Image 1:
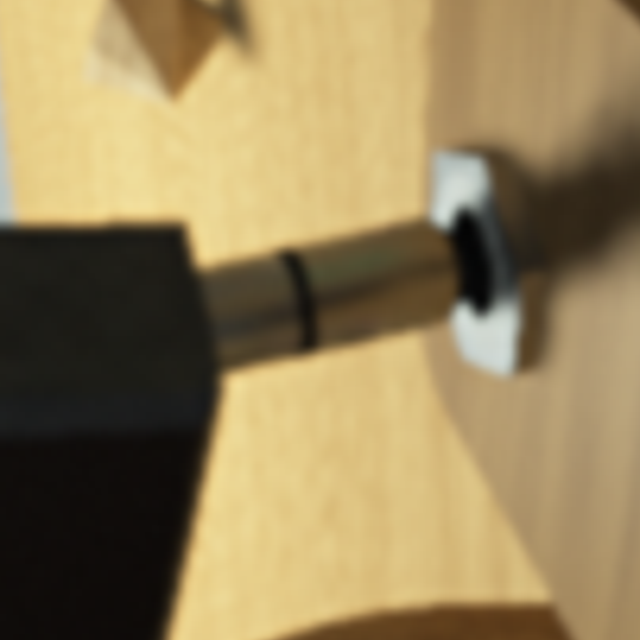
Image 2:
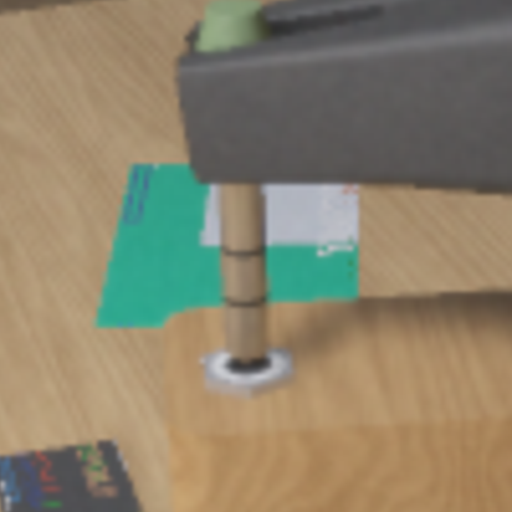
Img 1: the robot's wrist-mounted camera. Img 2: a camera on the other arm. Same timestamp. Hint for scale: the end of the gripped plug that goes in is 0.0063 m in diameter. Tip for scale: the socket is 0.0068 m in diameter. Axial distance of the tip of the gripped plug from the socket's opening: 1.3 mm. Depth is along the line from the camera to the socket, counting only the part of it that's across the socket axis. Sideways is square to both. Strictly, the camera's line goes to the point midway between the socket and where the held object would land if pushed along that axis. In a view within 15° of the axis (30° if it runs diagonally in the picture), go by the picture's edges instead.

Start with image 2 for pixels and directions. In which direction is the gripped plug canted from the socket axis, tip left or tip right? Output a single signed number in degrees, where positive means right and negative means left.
-1
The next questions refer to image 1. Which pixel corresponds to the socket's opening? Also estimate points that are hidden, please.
(472, 262)
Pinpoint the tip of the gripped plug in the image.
(451, 265)
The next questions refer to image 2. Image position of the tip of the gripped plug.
(247, 355)
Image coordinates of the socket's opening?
(247, 364)
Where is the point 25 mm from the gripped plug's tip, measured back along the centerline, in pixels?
(241, 190)
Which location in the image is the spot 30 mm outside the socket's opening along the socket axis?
(238, 164)
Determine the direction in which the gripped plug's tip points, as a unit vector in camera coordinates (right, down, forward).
[0.03, 0.84, 0.54]
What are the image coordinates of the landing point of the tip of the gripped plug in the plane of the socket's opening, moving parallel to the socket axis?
(247, 363)
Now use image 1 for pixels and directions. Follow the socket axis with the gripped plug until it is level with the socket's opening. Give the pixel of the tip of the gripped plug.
(473, 260)
